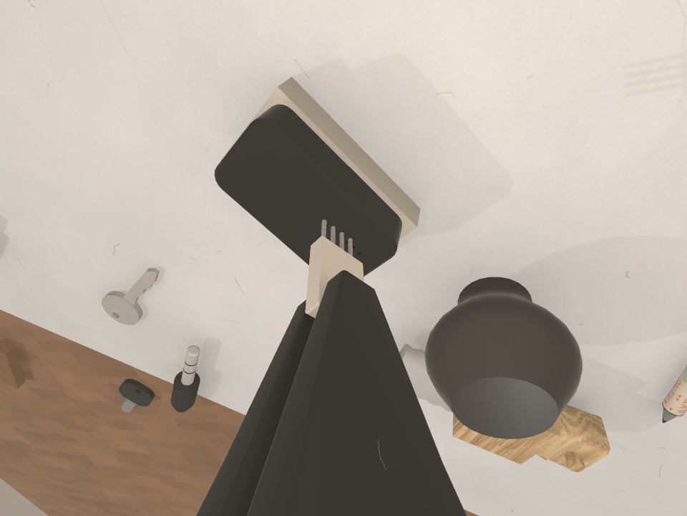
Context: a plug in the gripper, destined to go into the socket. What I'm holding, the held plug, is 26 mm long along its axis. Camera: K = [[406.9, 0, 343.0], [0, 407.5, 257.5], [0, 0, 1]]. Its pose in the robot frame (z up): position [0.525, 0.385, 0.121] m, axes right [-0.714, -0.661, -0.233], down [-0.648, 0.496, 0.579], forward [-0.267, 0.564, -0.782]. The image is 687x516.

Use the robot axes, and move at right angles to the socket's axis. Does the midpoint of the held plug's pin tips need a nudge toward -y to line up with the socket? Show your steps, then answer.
Move to the right ≈ 4.4 mm, along [-0.91, -0.41, 0.00]
Move away from the viewer ≈ 19.1 mm, along [-0.41, 0.91, 0.00]
y: 4.4 × -0.41 + 19.1 × 0.91 = 15.6 mm
Final answer: No
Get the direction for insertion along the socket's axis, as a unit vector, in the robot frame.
[0.00, 0.00, -1.00]
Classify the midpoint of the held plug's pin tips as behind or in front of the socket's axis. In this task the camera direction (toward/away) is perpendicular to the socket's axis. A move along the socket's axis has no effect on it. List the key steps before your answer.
Leading end at [337, 230], socket at [350, 244]
Gap along the axis ≈ 22.9 mm
Pushed straight in, it lands at [358, 185]
Its miss has a component of 58.0 px toward the viewer
Scale that way ≈ 3.04 px/mm
Offset = 58.0 / 3.04 = 19.1 mm
Final answer: In front
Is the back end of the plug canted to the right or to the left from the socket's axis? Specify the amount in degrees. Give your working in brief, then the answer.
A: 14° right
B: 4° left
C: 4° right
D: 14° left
Leading end at [337, 230]
10 mm back along its center line: [337, 261]
If it were straight, that would be at [325, 257]
The difference has a component of 12.5 px to the right
At about 4.97 px/mm, that's 12.5 / 4.97 = 2.5 mm
Its back end leans asin(2.5 / 10) = 14° that way, so its leading end points to the left
Final answer: A
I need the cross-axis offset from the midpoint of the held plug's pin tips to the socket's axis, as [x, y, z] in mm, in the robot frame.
[-11.8, 15.6, 0.0]
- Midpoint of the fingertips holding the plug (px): [335, 296]
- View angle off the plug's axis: 37°
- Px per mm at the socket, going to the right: 3.4
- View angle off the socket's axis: 37°
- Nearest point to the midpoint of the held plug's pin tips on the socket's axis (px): [330, 295]
